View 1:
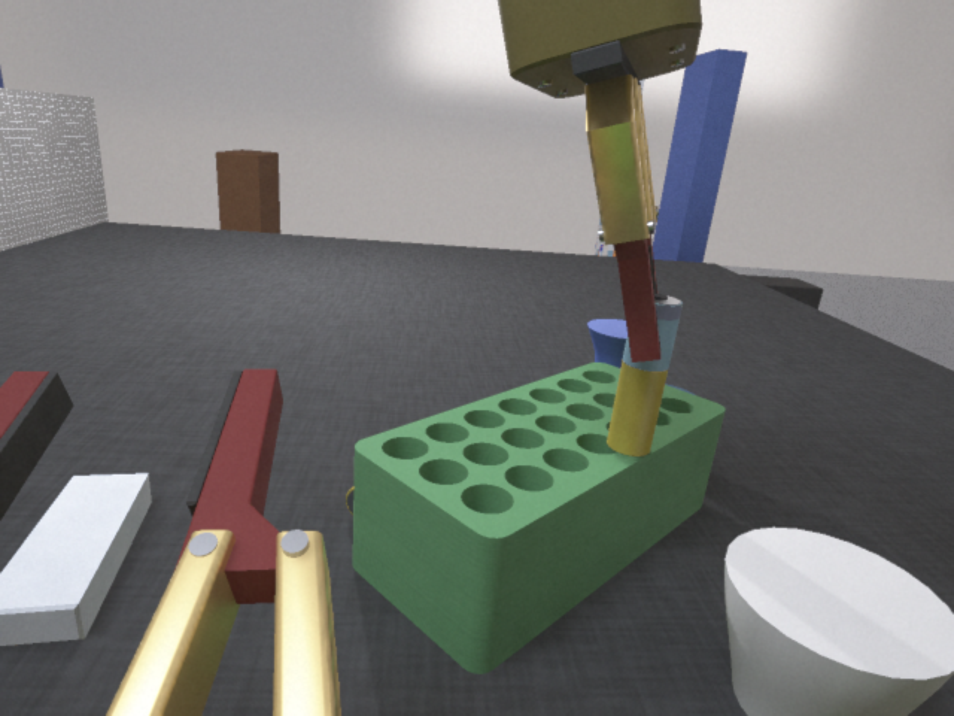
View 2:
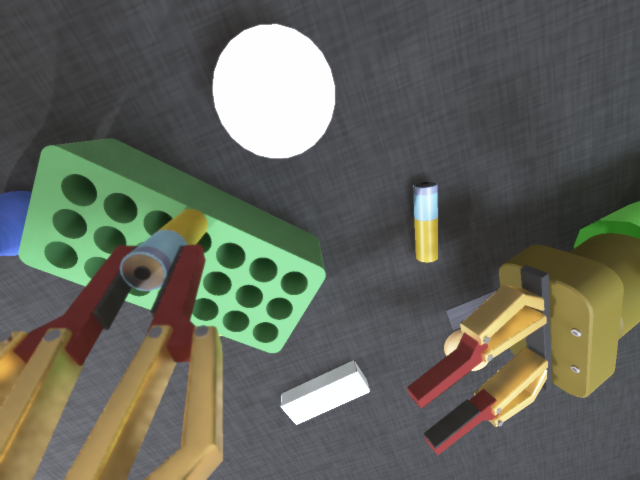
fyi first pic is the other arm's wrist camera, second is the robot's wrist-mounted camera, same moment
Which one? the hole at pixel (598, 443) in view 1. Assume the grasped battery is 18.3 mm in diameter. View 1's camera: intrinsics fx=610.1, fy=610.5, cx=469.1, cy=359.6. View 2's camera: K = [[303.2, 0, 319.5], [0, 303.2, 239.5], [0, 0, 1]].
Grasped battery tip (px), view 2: (192, 223)
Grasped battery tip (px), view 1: (628, 446)

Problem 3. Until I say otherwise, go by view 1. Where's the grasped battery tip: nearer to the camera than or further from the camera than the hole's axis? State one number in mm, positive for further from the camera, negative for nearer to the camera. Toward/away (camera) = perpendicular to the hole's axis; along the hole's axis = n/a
-0.3
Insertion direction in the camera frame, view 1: [-0.08, 0.94, 0.34]
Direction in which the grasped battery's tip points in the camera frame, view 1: [-0.09, 0.93, 0.34]
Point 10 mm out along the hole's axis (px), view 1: (601, 422)
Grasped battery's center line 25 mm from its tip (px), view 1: (639, 392)

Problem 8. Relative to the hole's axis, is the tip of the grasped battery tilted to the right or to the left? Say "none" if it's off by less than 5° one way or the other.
none
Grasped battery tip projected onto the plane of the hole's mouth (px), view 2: (193, 222)
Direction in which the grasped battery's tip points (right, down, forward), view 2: [-0.07, -0.36, 0.93]
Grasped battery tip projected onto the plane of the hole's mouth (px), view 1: (627, 450)
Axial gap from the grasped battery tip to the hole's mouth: 1.8 mm
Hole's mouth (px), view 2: (196, 241)
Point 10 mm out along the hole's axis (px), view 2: (191, 247)
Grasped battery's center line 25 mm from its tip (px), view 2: (178, 237)
